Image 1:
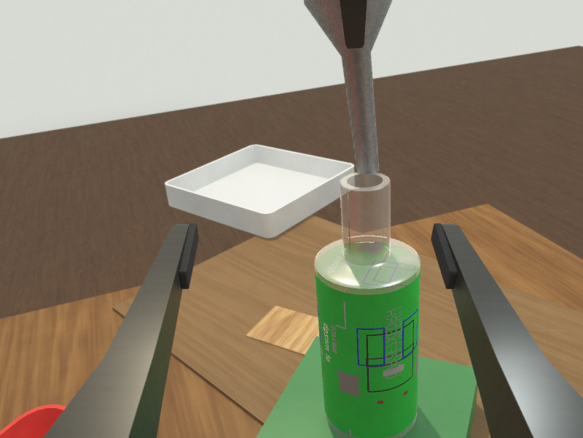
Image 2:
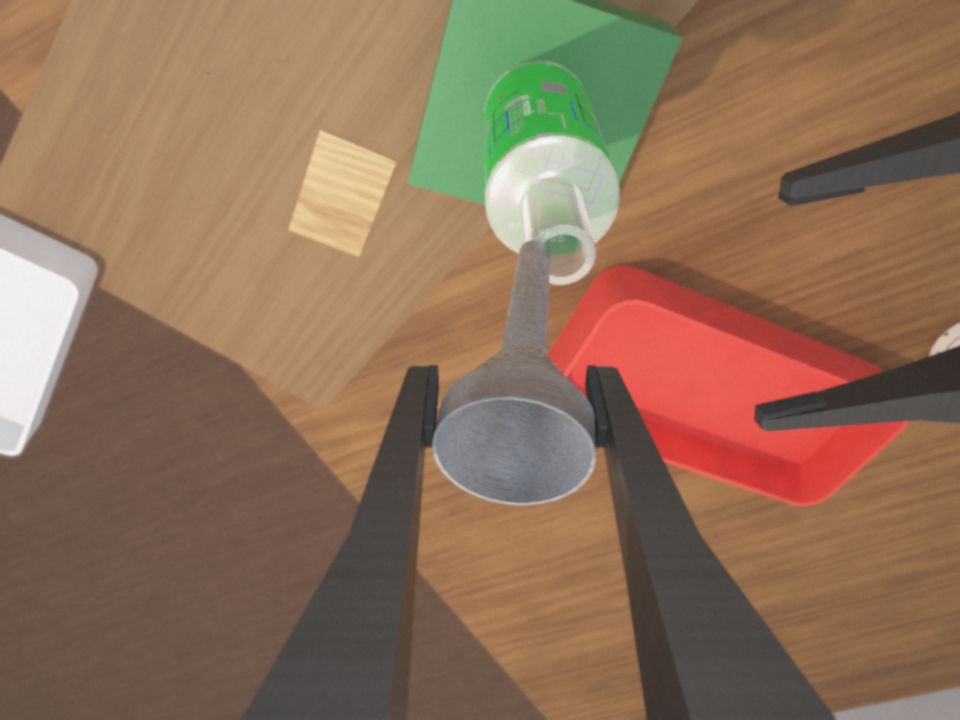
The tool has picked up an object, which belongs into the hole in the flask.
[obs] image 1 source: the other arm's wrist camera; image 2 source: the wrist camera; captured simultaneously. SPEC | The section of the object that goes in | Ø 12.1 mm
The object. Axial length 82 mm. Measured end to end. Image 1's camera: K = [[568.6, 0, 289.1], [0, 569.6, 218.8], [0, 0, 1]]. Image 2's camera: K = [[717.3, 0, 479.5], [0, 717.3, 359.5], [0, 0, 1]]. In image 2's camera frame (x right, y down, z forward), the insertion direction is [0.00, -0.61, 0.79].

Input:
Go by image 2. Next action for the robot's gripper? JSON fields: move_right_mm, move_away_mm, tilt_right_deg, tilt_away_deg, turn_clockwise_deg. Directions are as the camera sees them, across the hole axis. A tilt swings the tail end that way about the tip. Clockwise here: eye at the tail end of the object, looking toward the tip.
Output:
{"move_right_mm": 8.3, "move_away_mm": 3.1, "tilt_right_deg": 7, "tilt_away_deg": -3, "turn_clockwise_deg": 0}
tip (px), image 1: (368, 171)
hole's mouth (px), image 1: (364, 180)
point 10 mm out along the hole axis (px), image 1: (364, 158)
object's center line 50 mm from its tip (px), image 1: (355, 52)
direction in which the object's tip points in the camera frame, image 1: [0.14, 0.94, 0.32]
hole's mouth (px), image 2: (562, 256)
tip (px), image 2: (534, 253)
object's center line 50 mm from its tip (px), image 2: (523, 361)
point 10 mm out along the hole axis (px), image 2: (565, 272)
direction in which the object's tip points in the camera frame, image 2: [0.12, -0.67, 0.74]
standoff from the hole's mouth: 0.8 mm
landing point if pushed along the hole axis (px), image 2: (534, 252)
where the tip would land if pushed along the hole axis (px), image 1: (368, 172)

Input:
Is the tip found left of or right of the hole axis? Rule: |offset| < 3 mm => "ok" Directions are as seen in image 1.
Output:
ok

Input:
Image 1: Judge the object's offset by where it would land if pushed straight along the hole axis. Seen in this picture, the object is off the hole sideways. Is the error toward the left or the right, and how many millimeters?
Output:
Toward the right, 1.5 mm

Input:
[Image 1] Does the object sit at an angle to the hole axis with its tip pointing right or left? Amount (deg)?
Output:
right, 4°

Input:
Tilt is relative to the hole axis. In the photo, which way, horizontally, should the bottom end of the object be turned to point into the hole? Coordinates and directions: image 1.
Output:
Left
